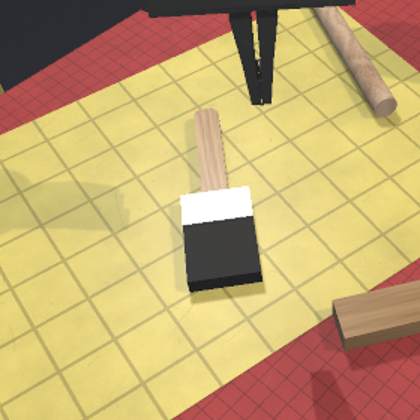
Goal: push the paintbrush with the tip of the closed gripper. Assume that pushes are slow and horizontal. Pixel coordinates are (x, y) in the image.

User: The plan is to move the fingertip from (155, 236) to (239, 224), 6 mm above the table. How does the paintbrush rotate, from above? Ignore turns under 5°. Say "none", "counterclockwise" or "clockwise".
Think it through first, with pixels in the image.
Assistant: In the image, it goes mostly right.
The center of mass is at (216, 205).
The push's line passes below the center of mass.
Pushing right, below the center of mass, turns it counterclockwise.
Answer: counterclockwise
